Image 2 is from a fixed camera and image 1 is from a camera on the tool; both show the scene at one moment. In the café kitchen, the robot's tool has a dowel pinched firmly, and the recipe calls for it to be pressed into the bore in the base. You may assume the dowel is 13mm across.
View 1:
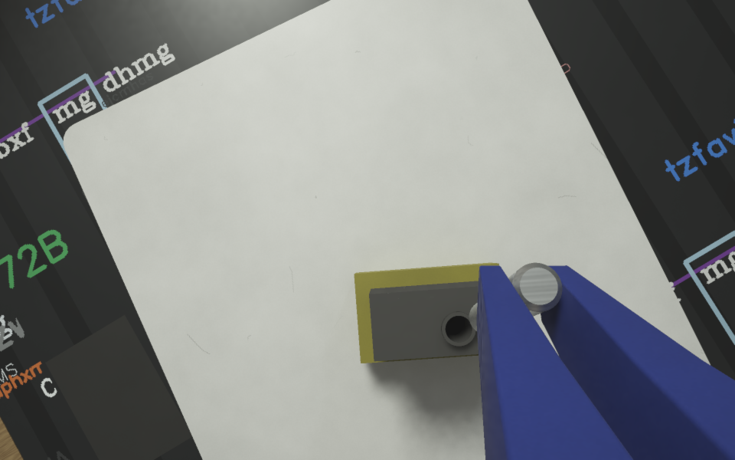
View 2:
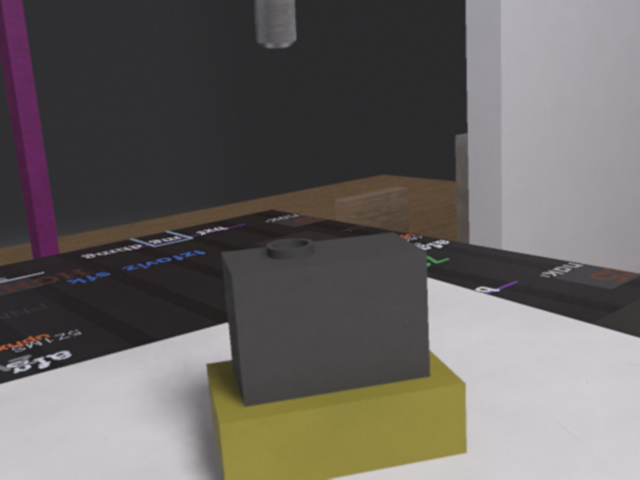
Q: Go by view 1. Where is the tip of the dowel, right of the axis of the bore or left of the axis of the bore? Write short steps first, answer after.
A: Tip at [485, 318], bore at [458, 329]
Gap along the axis ≈ 70.6 mm
Pushed straight in, it lands at [460, 302]
Its miss has a component of 1.9 px right
Scale that way ≈ 1.93 px/mm
Offset = 1.9 / 1.93 = 1.0 mm
Final answer: right

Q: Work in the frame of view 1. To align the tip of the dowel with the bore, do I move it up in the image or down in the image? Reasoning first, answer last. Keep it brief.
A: Tip at [485, 318], bore at [458, 329]
Gap along the axis ≈ 70.6 mm
Pushed straight in, it lands at [460, 302]
Its miss has a component of 26.5 px up in the image
Scale that way ≈ 1.93 px/mm
Offset = 26.5 / 1.93 = 13.7 mm
Final answer: down

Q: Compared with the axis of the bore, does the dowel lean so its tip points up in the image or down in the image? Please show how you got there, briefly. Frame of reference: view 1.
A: Tip at [485, 318]
50 mm back along its center line: [513, 301]
If it were straight, that would be at [514, 336]
The difference has a component of 35.0 px up in the image
At about 3.27 px/mm, that's 35.0 / 3.27 = 10.7 mm
Its back end leans asin(10.7 / 50) = 12° that way, so its tip points down in the image
Final answer: down
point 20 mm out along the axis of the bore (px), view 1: [464, 334]
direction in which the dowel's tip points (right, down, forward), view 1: [0.04, 0.25, 0.97]
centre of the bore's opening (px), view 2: [289, 244]
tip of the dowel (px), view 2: [276, 45]
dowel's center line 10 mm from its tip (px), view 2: [274, 13]
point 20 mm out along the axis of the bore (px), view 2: [285, 190]
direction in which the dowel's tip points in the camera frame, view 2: [0.03, 0.90, 0.43]
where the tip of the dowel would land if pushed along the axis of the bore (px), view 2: [291, 252]

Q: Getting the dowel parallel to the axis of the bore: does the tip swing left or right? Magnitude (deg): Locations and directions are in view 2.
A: right, 1 deg

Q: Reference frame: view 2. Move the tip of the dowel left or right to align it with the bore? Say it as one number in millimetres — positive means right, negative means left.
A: -0.5

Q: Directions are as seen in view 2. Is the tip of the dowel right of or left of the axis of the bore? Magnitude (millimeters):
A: right, 0.5 mm
